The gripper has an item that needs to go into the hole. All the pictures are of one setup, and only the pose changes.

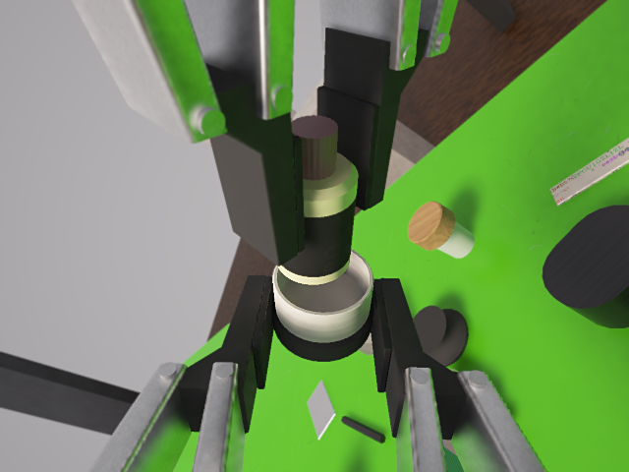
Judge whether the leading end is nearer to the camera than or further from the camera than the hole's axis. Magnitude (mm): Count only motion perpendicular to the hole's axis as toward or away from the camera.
4 mm further

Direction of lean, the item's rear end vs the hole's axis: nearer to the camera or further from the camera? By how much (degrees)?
2° nearer

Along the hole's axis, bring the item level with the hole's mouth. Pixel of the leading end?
(313, 265)

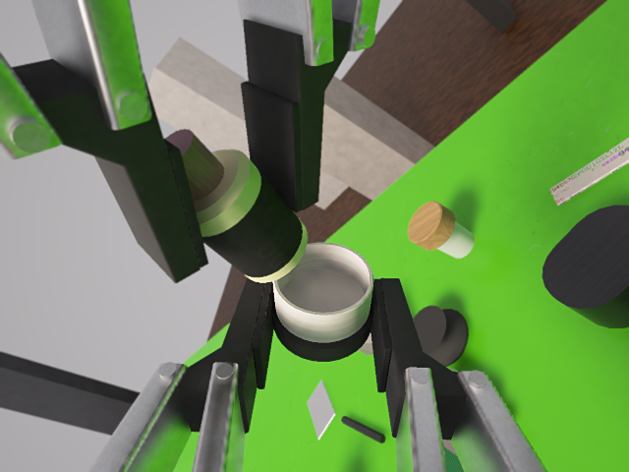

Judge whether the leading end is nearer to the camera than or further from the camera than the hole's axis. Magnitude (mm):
4 mm further

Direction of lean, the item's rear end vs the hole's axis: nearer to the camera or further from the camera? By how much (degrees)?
13° nearer

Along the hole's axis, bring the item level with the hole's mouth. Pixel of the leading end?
(277, 267)
